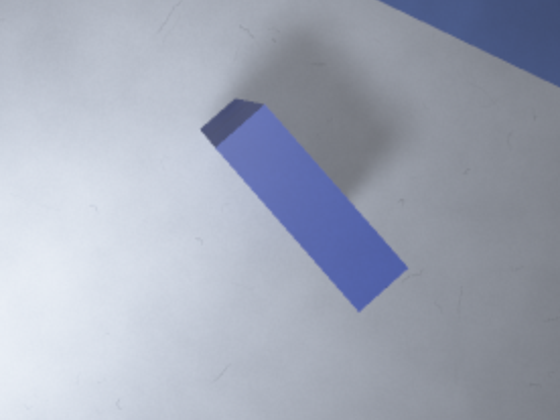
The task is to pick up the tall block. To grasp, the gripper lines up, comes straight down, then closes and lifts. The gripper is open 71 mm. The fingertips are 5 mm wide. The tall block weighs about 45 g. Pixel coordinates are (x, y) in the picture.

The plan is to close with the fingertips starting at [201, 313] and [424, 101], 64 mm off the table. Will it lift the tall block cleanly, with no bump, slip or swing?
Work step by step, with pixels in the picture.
Way in: clear.
The fingers overlap it by 4 mm from their tips.
Width at the pads: 14 mm
Once gripped, the pads press on it head-on.
Weight: about 45 g
Center of mass: [286, 186], 1 mm horizontally from the middle of where it's gripped
The pads can hold that.
Answer: Yes
